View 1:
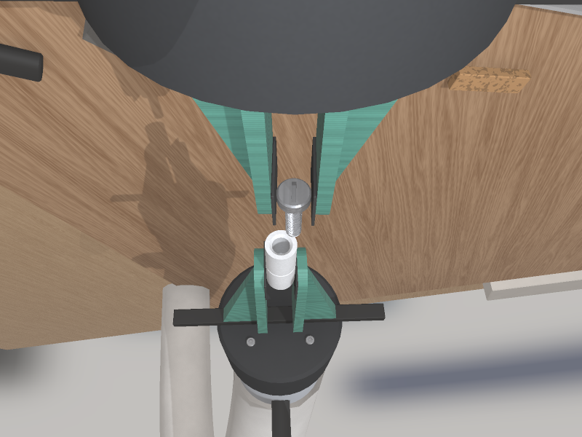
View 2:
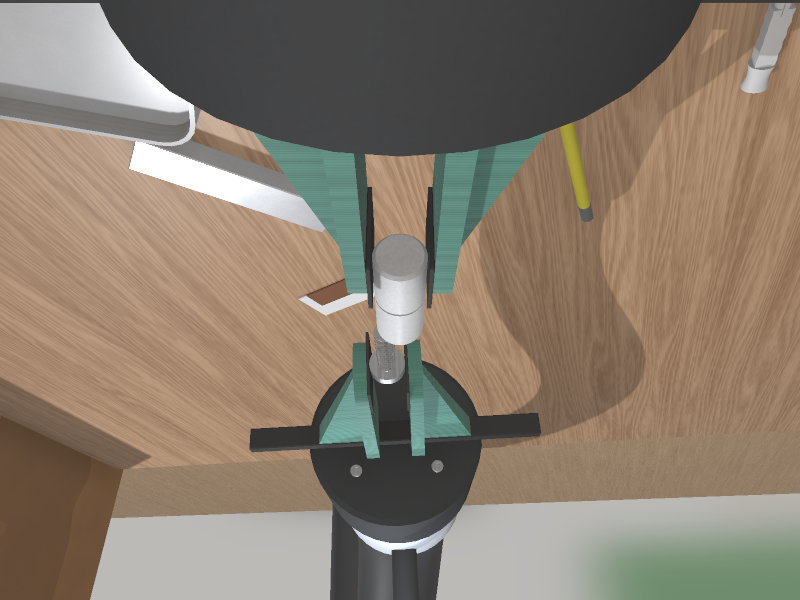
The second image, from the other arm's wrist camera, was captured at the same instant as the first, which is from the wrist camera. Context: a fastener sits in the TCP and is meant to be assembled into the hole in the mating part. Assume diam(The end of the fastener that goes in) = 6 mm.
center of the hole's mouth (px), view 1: [281, 244]
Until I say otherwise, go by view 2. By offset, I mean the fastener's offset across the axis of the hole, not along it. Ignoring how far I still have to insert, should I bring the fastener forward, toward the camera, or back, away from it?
I should bring it forward.
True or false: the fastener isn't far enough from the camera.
False
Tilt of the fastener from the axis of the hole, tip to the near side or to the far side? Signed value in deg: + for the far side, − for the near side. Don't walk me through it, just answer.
0
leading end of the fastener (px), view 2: [383, 332]
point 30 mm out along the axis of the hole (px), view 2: [399, 365]
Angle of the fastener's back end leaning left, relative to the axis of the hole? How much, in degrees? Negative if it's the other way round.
-1
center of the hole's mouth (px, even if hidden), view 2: [399, 323]
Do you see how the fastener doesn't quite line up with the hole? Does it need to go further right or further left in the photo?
It needs to go further right.
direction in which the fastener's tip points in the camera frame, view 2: [-0.03, -0.47, -0.88]
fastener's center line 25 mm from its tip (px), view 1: [293, 196]
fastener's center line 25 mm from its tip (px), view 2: [387, 365]
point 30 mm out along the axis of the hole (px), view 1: [281, 206]
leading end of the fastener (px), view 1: [293, 230]
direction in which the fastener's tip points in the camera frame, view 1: [0.00, 0.47, 0.88]
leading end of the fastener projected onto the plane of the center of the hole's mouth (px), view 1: [292, 240]
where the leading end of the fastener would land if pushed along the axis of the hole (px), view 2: [382, 318]
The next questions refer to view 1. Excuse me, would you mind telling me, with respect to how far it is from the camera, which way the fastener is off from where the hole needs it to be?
Too far from the camera
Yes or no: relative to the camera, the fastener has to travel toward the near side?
Yes
